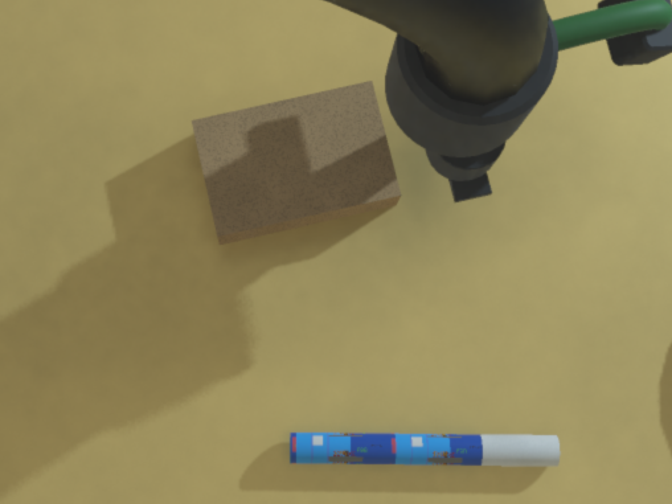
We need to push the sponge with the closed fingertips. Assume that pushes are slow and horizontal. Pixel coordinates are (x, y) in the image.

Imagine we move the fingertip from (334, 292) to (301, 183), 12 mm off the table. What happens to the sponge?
It slides along with almost no turn.
